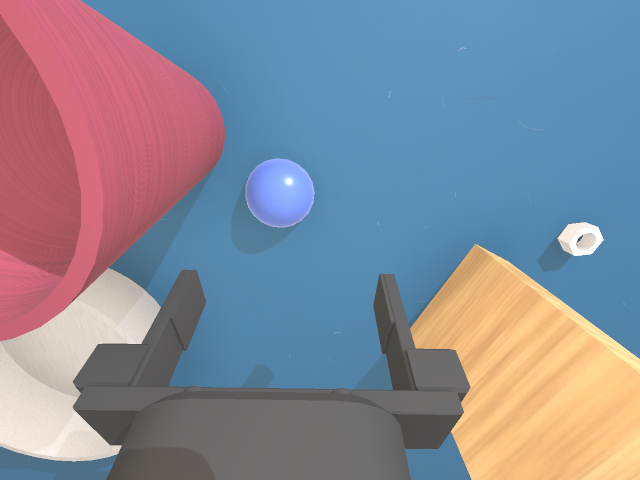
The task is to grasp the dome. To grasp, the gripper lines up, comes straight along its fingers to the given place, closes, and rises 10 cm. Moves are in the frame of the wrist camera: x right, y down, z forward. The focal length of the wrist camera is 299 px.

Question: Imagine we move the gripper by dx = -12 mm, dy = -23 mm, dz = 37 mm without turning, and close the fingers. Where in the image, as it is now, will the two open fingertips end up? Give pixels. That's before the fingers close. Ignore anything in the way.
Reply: (206, 232) and (339, 235)

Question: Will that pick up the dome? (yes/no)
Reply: no

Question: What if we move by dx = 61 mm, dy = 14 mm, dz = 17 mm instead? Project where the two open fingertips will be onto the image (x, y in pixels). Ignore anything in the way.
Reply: (348, 311) and (500, 314)

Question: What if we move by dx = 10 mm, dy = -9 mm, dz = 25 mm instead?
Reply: (242, 260) and (387, 263)

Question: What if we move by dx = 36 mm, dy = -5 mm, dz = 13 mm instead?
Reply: (294, 270) and (450, 273)

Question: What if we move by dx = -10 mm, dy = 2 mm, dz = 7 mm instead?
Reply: (185, 289) and (350, 292)

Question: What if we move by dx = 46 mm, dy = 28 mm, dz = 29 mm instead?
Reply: (316, 332) and (456, 335)

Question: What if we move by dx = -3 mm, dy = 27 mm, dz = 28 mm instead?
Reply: (217, 330) and (359, 333)

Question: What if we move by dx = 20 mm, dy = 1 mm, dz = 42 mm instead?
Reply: (268, 275) and (398, 278)
